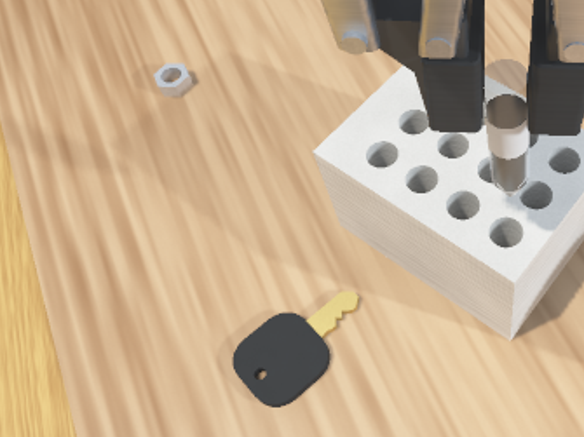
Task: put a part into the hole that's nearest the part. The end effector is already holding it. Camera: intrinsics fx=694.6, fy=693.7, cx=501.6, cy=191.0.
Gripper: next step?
Swing the part's back end 3° right, pivoting on its lower end. Shift the part 0.7 mm left and 1.5 mm to the far side. Then push it straight in.

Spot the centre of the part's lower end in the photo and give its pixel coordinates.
(510, 192)

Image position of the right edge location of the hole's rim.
(523, 233)

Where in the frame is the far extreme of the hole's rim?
(506, 217)

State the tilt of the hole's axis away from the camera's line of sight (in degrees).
28

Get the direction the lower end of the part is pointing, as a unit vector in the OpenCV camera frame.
[0.04, 0.51, 0.86]

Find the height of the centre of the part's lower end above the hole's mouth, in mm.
25.2

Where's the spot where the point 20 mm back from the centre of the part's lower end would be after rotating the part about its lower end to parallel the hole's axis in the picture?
(512, 149)

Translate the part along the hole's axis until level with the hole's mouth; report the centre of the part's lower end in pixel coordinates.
(508, 236)
